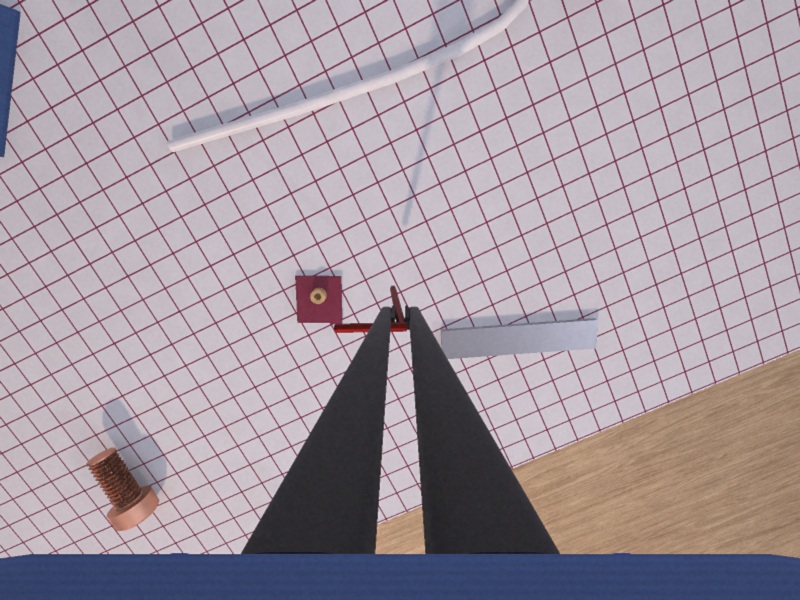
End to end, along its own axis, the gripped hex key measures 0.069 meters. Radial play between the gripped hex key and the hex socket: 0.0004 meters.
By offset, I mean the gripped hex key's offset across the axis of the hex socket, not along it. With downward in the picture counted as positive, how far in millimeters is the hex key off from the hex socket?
-7.2 mm
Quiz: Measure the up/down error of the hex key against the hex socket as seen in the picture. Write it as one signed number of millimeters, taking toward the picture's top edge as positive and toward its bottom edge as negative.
+7.2 mm
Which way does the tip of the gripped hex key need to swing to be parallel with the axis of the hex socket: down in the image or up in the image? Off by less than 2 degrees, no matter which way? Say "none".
none
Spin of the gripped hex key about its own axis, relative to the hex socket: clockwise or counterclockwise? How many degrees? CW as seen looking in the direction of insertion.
Can't tell exactly from this view: probably between 32.0 degrees clockwise and 7.0 degrees counterclockwise. A closer look or another angle would help.
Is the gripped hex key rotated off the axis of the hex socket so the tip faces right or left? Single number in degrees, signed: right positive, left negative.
-3.0
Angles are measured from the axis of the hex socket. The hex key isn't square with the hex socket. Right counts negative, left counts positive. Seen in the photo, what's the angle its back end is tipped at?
-3.0°
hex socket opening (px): (317, 296)
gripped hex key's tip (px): (392, 288)
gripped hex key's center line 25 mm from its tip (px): (395, 299)
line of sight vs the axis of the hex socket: 16.8 degrees
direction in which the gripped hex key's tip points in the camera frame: [-0.06, -0.23, 0.97]
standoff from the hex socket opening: 12.3 mm
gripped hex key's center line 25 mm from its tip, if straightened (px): (392, 299)
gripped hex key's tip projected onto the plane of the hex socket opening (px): (393, 283)
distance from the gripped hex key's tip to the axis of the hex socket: 42.1 mm
